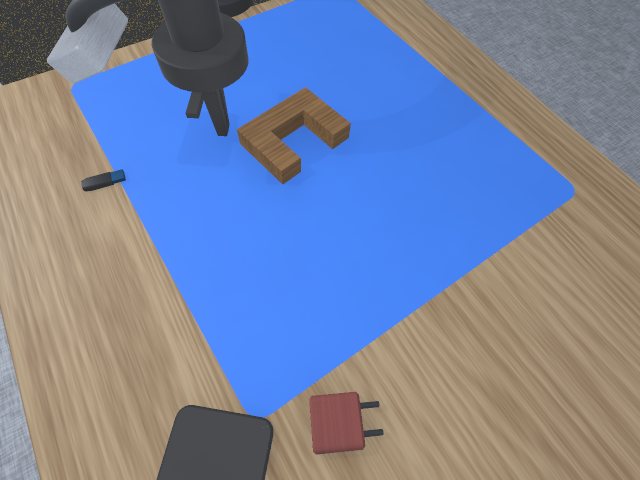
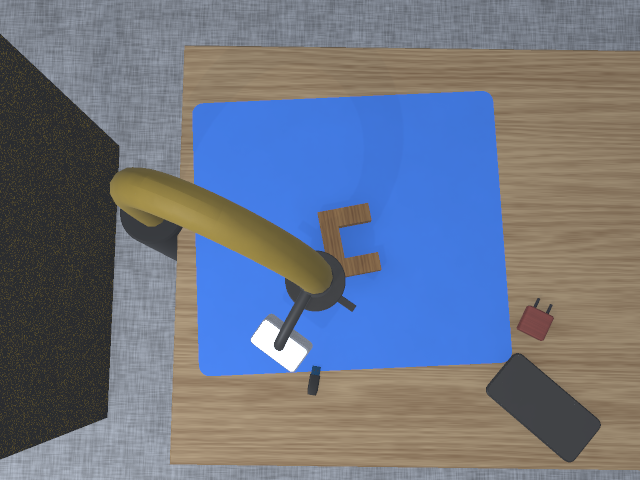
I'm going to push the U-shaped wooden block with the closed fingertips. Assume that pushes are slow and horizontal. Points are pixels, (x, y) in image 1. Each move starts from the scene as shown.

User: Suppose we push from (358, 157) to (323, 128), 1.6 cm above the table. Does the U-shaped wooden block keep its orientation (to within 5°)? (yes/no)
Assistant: no

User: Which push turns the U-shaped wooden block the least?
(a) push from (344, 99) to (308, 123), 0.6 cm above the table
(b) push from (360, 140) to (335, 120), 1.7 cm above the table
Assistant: (a)

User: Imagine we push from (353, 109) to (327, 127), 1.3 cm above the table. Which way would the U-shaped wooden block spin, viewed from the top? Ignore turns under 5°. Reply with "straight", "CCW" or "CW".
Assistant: CW

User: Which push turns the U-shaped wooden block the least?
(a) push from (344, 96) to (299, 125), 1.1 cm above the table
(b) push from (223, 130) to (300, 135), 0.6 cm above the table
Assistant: (a)

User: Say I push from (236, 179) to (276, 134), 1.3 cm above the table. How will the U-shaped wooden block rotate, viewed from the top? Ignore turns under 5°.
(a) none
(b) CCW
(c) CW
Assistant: c

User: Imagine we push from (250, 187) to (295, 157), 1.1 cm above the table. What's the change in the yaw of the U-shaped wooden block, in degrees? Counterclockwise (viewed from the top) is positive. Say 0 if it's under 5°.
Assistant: 19

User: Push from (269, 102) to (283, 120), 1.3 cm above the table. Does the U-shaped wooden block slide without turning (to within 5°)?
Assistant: Yes.

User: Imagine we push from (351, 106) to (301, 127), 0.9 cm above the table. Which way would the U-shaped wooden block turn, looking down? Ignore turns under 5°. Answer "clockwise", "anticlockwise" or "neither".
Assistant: neither

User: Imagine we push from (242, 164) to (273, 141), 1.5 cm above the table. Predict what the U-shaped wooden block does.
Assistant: It slides along with almost no turn.
